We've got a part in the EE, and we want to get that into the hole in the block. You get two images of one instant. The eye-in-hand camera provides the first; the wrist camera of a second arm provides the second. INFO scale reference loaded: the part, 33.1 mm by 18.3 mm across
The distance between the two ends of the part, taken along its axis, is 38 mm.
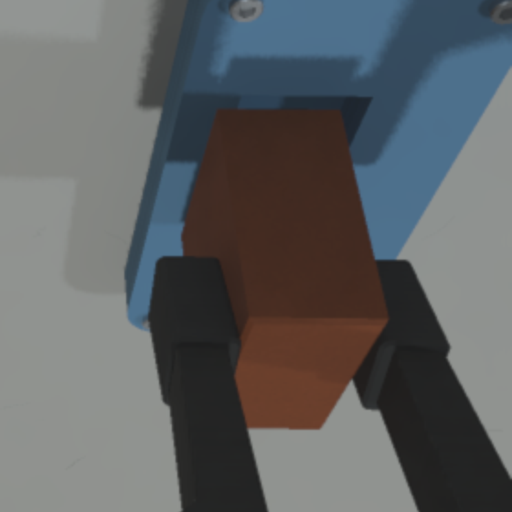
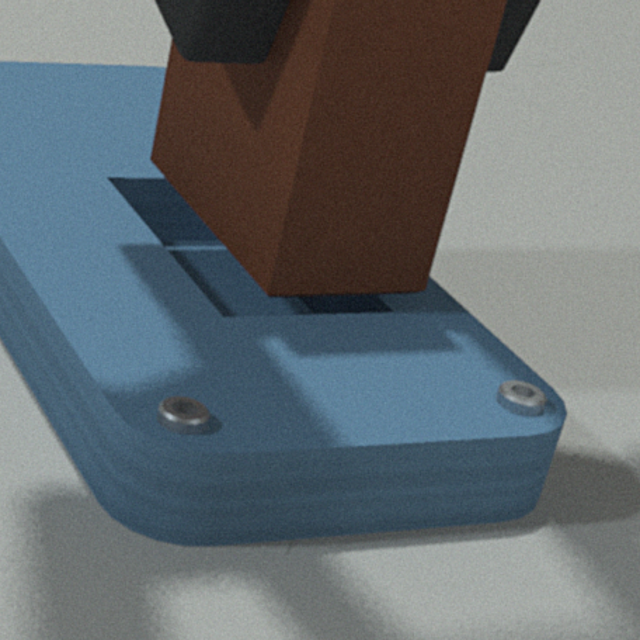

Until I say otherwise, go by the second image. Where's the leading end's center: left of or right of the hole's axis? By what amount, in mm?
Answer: 4 mm right

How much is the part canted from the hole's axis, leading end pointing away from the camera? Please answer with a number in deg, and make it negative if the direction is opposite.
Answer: +1.0

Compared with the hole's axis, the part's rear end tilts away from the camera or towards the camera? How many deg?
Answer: 1.0 degrees towards

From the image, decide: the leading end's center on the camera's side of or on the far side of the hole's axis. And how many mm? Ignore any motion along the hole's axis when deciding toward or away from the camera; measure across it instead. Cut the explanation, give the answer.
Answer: 2 mm to the far side

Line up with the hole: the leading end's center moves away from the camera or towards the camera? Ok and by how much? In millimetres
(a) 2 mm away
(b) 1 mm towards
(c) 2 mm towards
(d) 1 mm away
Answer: c
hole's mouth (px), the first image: (280, 165)
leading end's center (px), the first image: (253, 174)
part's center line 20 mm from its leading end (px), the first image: (271, 277)
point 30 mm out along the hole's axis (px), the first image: (307, 326)
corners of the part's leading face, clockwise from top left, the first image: (220, 108), (333, 109), (283, 231), (184, 230)
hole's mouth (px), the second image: (242, 241)
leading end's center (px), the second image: (278, 227)
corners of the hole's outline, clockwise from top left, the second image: (106, 177), (258, 178), (394, 312), (223, 317)
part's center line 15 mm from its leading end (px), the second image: (307, 98)
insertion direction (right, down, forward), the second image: [-0.15, 0.87, 0.48]
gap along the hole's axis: 1 mm
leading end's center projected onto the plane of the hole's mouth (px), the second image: (276, 239)
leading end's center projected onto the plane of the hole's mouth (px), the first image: (252, 166)

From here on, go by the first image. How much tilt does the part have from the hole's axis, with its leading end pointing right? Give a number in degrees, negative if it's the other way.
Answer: -0.6

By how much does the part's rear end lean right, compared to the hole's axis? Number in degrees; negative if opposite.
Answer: +0.6

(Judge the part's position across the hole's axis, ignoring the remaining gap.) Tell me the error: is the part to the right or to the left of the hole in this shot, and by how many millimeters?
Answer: To the left, 4 millimeters

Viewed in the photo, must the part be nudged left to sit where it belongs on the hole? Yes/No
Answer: No
